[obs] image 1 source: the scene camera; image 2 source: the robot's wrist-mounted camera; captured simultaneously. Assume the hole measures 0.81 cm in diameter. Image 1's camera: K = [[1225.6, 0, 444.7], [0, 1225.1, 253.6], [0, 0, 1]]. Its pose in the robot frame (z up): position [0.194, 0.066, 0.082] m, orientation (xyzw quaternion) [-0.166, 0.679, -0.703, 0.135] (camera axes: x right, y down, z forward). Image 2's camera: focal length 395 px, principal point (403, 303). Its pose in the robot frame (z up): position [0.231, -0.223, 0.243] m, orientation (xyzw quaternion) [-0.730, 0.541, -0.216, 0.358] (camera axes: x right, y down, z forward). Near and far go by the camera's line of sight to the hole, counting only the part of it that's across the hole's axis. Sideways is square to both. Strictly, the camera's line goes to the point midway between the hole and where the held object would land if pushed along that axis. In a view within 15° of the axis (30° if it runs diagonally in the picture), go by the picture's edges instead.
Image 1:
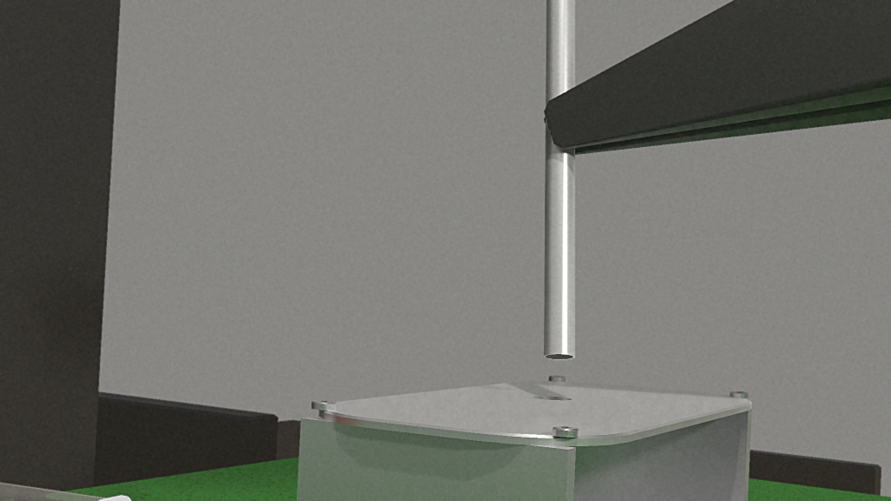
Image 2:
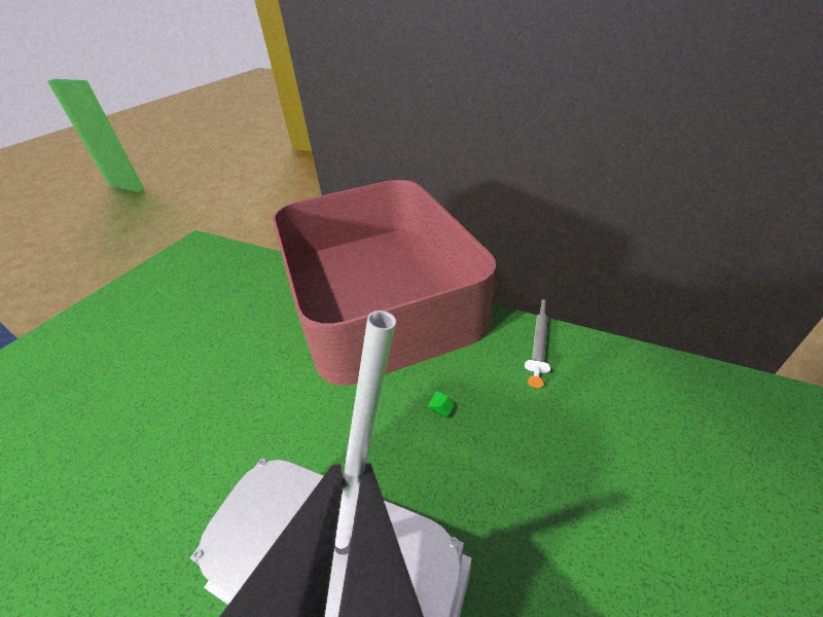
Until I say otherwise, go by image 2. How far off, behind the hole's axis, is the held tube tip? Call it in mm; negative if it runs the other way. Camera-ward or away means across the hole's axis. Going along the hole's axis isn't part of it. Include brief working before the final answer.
Image 2: tip at (341, 539), hole at (343, 544)
Image 1: tip at (559, 356), hole at (551, 398)
Let g be the gap along the axis, d the offset away from image 2's camera, and s the offset to the right in image 2
s ≈ 0.0 mm
In image 2 it looks 1.7 mm out along the axis: 0.36 g + 0.93 d = 1.7
In image 1 it looks 8.3 mm out along the axis: 1.0 g - 0.05 d + 0.07 s = 8.3
Solving: g = 8.2 mm, d = -1.4 mm
Answer: -1.4
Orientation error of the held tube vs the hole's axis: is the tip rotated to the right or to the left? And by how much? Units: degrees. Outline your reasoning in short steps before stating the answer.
Tip at (341, 539)
50 mm back along its center line: (353, 477)
If it were straight, that would be at (314, 483)
The difference has a component of 37.1 px to the right
At about 3.27 px/mm, that's 37.1 / 3.27 = 11.3 mm
Its top leans asin(11.3 / 50) = 13° that way, so its tip points to the left
Answer: 13° left
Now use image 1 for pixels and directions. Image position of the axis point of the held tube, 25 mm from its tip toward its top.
(559, 237)
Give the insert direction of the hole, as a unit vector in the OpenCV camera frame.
[-0.05, 1.00, -0.02]
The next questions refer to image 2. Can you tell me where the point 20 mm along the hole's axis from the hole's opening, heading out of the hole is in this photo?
(334, 525)
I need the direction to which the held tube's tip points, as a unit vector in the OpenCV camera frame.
[-0.17, 0.77, 0.61]
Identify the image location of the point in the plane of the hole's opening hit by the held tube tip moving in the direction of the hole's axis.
(345, 547)
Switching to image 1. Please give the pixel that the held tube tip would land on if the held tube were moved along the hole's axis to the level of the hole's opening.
(557, 398)
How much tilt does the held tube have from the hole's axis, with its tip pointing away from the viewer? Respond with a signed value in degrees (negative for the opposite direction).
-14
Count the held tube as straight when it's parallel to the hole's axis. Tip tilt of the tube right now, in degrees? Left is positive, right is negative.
-2°
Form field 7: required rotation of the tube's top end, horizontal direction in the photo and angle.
Right, 2°
